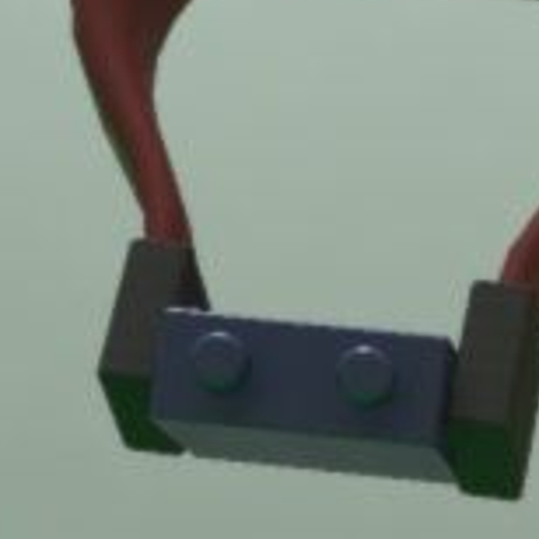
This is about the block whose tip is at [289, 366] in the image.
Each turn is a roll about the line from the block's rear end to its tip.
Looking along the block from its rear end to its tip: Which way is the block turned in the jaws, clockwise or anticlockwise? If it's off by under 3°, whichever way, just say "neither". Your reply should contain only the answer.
neither
